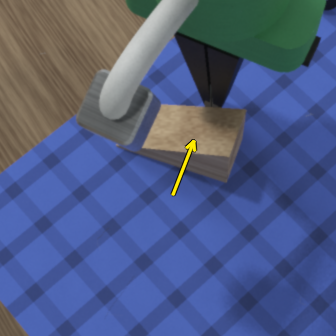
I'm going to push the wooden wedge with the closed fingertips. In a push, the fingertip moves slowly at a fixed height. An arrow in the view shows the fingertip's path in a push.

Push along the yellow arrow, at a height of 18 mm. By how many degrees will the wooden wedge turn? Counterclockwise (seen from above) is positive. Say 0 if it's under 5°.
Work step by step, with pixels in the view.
The push goes from [173, 194] to [193, 141].
In the view, it goes mostly up.
The center of mass is at [195, 139].
The push's line passes through the center of mass.
Pushing up, through the center of mass, slides it with almost no turn.
Answer: 0
